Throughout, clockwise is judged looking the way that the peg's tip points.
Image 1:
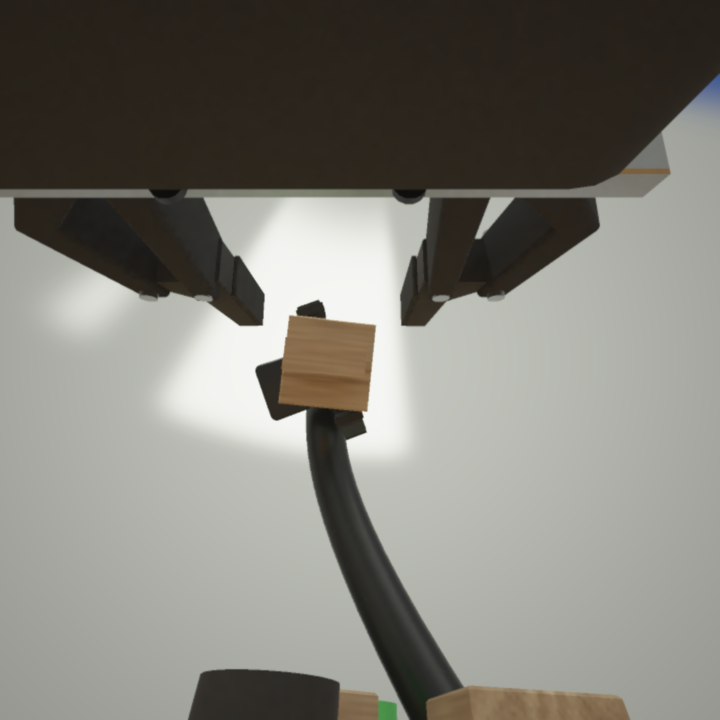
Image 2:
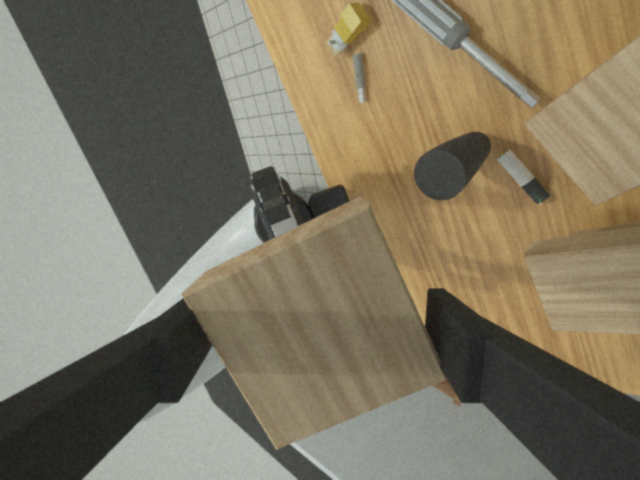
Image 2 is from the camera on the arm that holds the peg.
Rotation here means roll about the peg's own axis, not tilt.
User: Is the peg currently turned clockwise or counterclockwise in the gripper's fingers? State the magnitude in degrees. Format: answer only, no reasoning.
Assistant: Counterclockwise, 25.9°

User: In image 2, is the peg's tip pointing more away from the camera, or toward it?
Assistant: Away
